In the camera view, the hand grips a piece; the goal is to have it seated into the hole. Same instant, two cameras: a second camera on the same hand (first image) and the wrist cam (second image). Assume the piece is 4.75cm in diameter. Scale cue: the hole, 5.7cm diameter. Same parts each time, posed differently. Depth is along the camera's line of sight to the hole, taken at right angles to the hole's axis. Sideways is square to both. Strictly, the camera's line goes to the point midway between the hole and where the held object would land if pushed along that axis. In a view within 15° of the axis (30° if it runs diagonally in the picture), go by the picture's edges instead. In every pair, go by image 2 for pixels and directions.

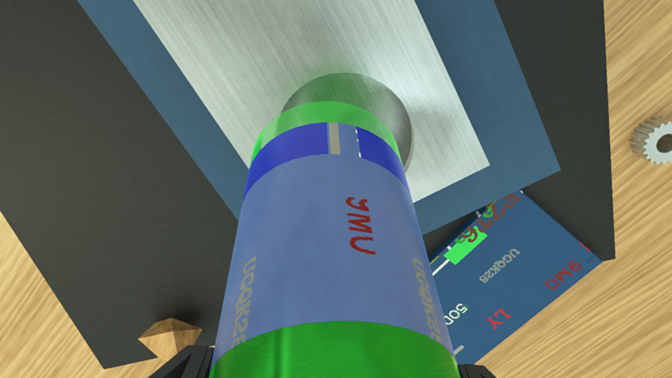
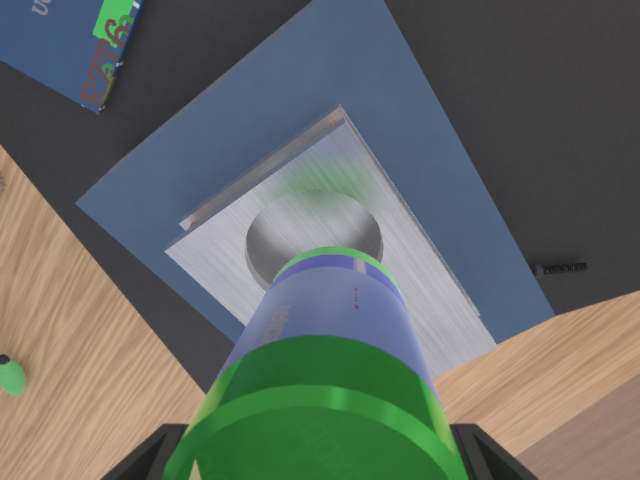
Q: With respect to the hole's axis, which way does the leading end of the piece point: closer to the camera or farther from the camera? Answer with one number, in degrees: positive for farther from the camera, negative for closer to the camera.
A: 19
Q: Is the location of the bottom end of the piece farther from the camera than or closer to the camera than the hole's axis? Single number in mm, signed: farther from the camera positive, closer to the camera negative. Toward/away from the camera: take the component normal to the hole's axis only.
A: 3
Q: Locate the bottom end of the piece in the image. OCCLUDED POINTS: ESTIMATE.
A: [334, 311]
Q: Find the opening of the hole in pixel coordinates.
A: [314, 253]

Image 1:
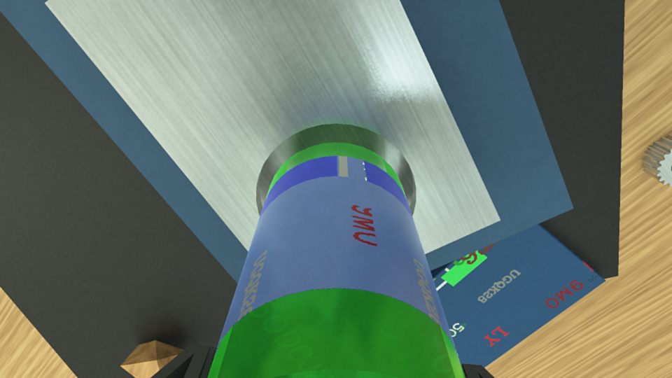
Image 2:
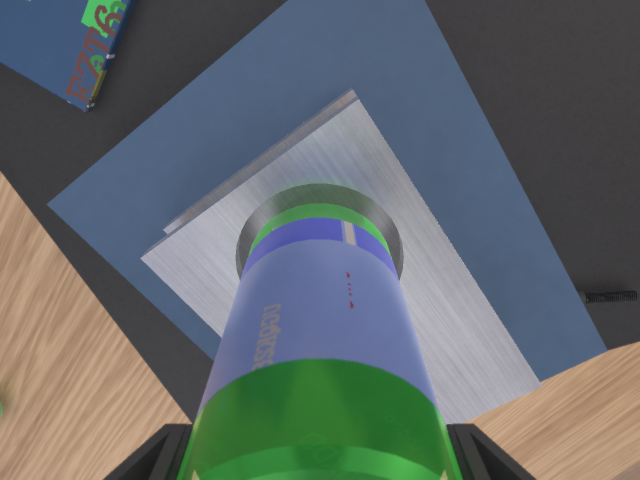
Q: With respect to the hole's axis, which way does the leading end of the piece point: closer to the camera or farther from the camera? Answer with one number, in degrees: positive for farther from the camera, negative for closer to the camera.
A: 0
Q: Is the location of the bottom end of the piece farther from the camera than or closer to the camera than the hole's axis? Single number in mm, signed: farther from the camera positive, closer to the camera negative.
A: 0
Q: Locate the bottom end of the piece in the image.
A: [319, 267]
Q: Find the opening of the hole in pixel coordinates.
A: [319, 263]

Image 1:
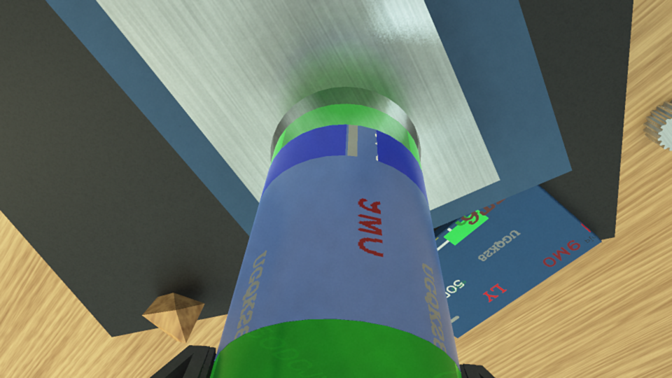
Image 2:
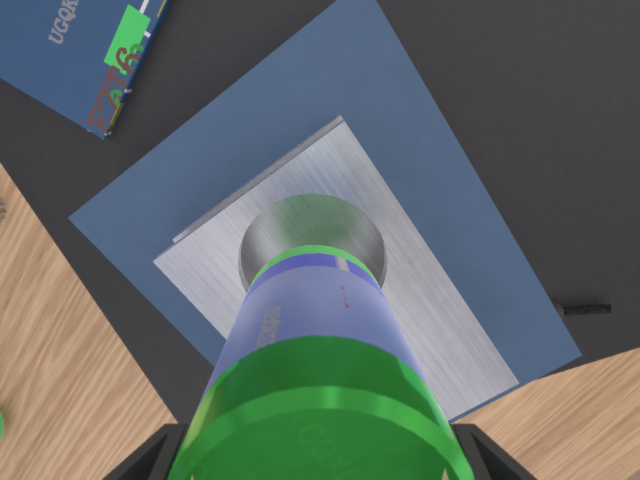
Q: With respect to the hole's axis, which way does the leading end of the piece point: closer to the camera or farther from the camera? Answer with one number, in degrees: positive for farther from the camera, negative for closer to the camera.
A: 8
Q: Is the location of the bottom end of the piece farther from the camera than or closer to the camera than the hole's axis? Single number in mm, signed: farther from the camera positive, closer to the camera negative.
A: 8
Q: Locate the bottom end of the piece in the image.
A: [314, 310]
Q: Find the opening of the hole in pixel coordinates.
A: [312, 266]

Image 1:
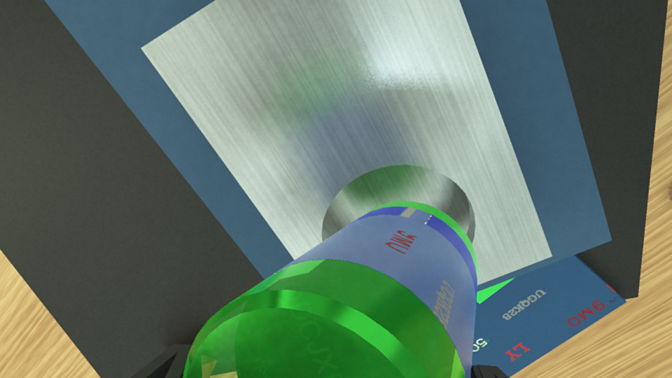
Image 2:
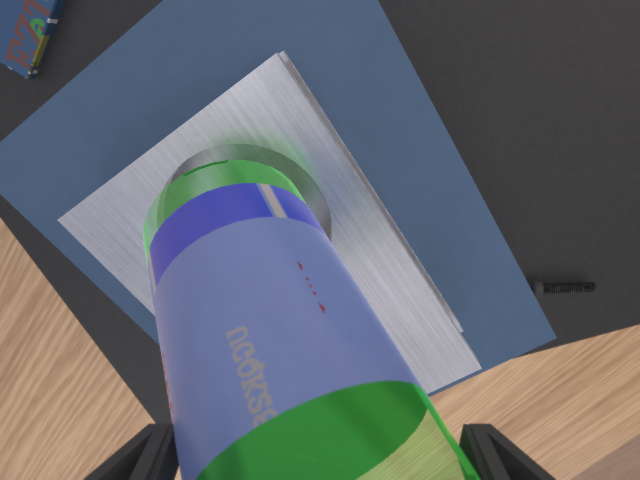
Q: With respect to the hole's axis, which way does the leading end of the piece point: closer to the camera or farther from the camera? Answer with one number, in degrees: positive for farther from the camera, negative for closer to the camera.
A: -5
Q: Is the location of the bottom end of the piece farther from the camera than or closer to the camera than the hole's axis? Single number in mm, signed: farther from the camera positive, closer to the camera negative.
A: -4
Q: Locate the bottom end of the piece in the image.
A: [227, 227]
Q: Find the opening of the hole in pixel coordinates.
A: [245, 231]
